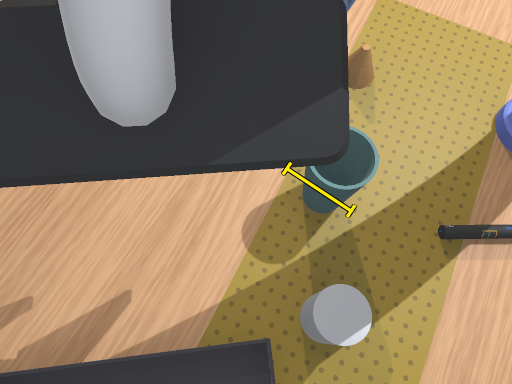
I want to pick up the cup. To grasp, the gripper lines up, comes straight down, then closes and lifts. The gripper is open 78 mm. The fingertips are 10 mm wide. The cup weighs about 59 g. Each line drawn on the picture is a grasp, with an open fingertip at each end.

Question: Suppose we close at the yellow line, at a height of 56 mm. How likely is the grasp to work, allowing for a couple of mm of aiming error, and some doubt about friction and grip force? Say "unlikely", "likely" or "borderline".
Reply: likely
